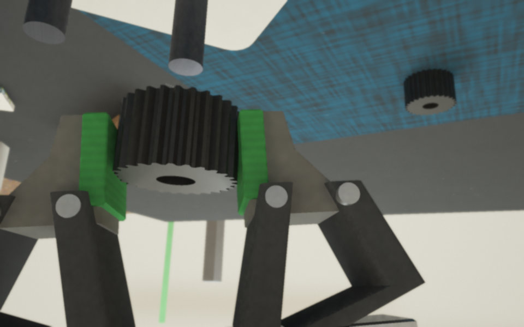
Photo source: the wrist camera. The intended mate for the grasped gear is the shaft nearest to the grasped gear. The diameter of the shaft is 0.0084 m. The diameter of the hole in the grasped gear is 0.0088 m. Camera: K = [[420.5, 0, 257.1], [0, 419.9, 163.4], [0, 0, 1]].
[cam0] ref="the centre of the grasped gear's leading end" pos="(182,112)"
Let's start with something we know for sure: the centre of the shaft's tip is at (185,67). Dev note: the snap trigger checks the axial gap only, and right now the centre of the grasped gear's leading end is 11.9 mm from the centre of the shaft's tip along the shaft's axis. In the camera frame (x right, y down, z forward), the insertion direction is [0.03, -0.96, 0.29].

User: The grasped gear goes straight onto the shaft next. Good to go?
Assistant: Yes. It's lined up and straight, so push it straight on.
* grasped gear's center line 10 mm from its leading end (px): (178,152)
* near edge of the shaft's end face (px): (186,58)
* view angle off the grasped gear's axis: 67.0 degrees
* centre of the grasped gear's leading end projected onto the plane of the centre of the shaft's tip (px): (186,67)
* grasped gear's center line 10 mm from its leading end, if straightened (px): (178,152)
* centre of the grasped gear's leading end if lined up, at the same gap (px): (181,112)
